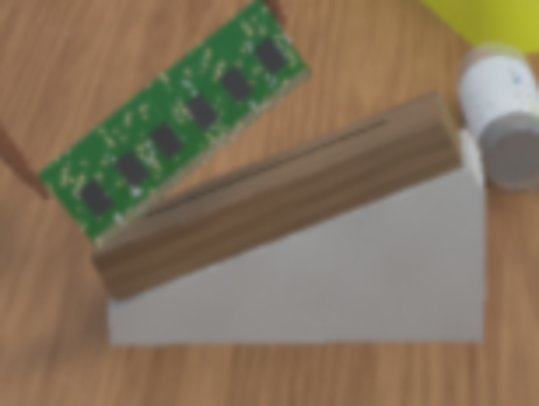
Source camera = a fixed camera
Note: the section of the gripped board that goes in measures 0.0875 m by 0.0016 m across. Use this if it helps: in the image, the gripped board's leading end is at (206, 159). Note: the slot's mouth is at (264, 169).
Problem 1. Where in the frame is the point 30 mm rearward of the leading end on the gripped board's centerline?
(158, 96)

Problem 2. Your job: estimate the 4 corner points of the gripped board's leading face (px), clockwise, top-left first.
(101, 243), (305, 76), (307, 78), (103, 245)

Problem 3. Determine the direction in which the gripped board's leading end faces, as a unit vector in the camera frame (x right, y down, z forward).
[0.47, 0.77, 0.43]

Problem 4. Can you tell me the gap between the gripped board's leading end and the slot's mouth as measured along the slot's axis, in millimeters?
20 mm

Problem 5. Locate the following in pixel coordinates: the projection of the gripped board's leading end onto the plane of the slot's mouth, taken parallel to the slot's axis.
(232, 209)

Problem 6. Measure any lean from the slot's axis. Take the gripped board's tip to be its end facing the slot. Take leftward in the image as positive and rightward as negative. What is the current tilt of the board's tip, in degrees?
-7°

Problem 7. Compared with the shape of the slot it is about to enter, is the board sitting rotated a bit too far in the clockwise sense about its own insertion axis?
No

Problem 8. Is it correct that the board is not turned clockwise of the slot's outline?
Yes

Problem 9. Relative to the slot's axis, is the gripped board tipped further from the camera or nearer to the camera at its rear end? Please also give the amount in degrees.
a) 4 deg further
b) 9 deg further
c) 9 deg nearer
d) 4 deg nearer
c

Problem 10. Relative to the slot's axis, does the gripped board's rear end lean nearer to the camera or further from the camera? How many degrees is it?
Nearer, 9 deg

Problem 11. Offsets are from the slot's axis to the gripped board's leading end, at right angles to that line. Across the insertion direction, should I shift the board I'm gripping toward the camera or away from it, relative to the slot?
I should shift it away from the camera.

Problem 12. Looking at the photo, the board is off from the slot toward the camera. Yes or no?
Yes
